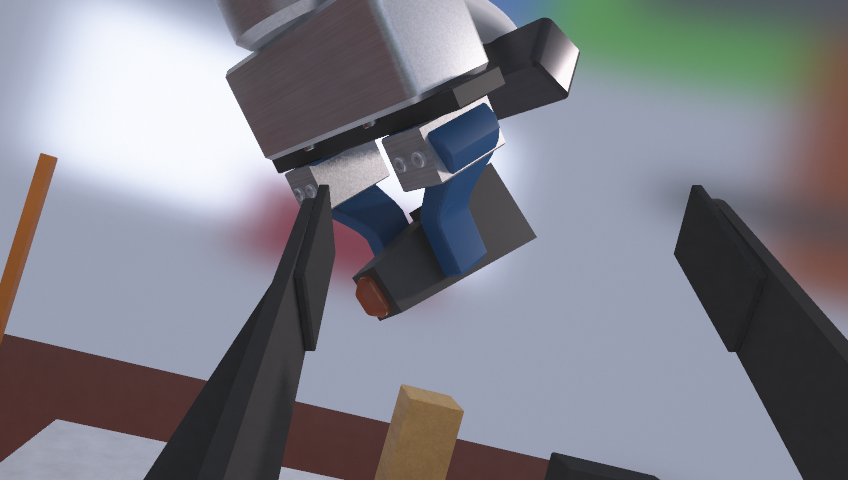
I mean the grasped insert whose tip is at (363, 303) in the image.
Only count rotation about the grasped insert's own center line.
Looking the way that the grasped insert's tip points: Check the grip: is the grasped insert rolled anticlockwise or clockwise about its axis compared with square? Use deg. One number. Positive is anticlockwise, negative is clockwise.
-13
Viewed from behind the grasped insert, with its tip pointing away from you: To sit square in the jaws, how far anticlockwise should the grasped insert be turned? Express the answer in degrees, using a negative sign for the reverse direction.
13
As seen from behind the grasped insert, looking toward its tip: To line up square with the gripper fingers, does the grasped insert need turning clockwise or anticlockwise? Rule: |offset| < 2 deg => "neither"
Anticlockwise
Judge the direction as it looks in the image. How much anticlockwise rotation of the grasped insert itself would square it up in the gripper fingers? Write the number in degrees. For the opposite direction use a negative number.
-13
